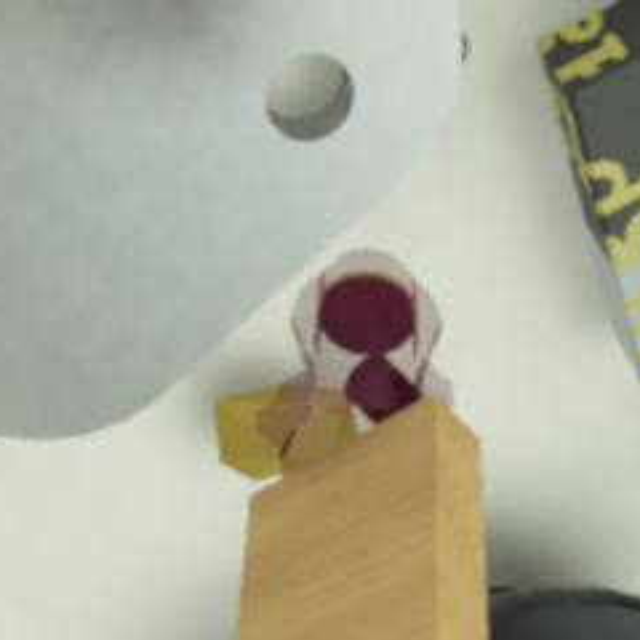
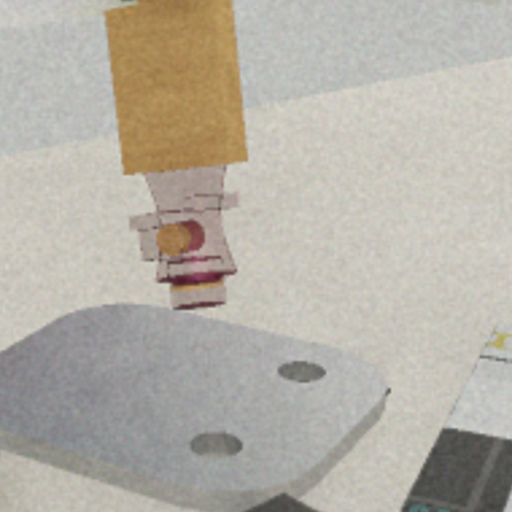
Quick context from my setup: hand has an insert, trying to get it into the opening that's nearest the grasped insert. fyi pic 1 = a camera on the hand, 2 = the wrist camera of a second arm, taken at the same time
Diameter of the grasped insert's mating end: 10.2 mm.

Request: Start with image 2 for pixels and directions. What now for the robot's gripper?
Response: Tilt the insert's rear end 7° to the right and 16° nearer to the camera, pivoting on its tip. Move the insert 4 mm to the right. Then push it straight in.
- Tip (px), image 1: [367, 289]
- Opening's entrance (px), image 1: [310, 98]
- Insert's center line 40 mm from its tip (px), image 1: [357, 600]
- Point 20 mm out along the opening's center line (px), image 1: [358, 206]
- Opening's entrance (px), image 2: [215, 445]
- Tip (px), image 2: [199, 305]
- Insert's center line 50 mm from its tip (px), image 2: [169, 22]
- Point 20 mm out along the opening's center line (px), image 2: [217, 351]
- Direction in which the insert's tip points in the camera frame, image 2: [0.11, 0.97, 0.20]
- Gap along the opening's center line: 29 mm
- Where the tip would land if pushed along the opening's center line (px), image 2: [197, 444]
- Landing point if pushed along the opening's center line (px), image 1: [298, 126]
